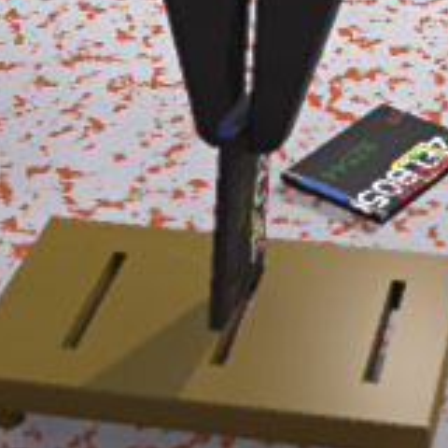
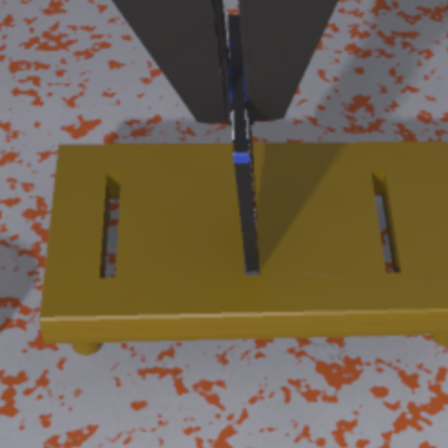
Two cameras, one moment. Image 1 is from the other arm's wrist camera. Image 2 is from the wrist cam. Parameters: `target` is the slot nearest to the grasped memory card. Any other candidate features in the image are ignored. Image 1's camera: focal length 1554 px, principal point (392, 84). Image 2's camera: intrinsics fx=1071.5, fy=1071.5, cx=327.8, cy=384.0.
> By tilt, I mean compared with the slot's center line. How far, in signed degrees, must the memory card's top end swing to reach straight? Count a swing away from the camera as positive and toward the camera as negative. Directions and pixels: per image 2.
+14°

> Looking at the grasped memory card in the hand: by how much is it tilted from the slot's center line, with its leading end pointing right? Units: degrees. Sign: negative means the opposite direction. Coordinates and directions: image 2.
+3
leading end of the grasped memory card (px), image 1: (236, 298)
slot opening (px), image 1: (238, 313)
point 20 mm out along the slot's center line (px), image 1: (229, 205)
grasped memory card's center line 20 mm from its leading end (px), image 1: (244, 175)
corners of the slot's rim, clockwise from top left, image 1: (250, 265), (265, 266), (224, 366), (207, 364)
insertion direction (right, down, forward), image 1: [0.01, 0.86, 0.50]
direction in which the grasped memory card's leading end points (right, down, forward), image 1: [-0.09, 0.95, 0.29]
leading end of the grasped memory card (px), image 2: (249, 208)
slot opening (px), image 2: (249, 221)
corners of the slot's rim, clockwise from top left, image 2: (240, 172), (254, 171), (260, 275), (244, 275)
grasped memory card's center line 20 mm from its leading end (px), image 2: (242, 134)
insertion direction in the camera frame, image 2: [-0.06, 0.60, 0.80]
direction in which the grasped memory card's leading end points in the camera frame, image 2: [-0.02, 0.39, 0.92]
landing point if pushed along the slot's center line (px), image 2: (249, 221)
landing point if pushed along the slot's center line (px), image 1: (238, 313)
